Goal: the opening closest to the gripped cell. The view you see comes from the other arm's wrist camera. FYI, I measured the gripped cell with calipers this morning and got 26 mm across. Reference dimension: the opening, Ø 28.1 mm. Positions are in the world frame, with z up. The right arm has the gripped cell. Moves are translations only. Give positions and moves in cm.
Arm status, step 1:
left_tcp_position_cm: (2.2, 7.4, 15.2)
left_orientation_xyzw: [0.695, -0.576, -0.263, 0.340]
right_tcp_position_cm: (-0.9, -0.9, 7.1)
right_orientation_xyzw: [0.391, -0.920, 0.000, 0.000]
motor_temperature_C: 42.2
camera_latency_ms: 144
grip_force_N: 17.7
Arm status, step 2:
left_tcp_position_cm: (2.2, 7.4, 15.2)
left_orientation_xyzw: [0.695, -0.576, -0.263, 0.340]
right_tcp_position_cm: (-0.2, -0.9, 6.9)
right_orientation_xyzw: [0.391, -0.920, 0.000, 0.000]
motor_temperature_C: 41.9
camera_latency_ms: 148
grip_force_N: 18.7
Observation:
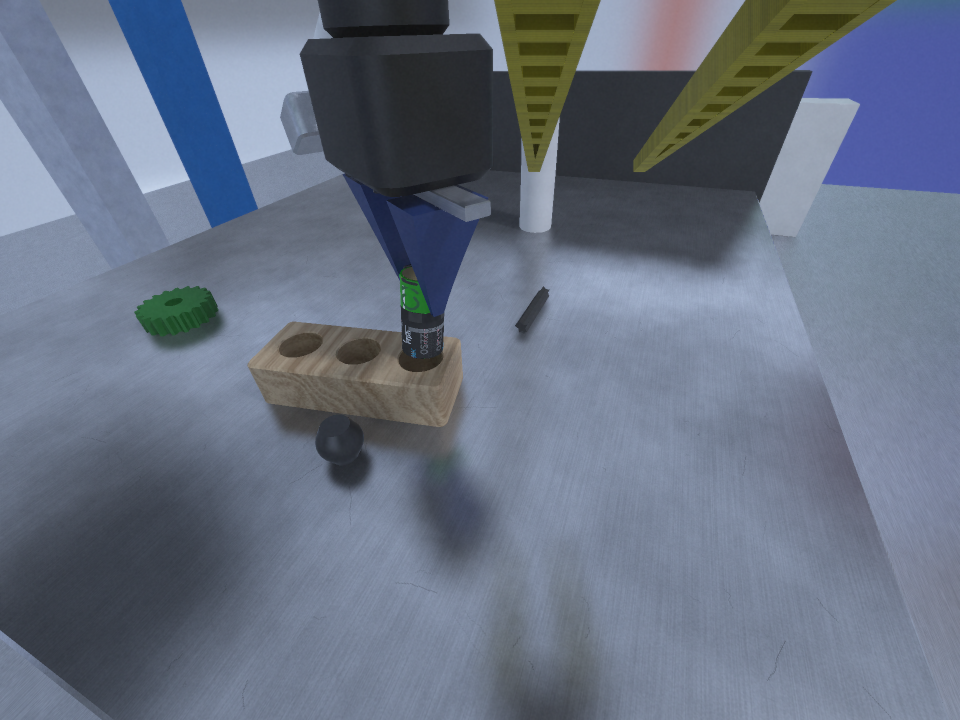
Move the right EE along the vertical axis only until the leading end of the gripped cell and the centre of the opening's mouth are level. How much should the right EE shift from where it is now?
(0.0, 0.0, -0.4)
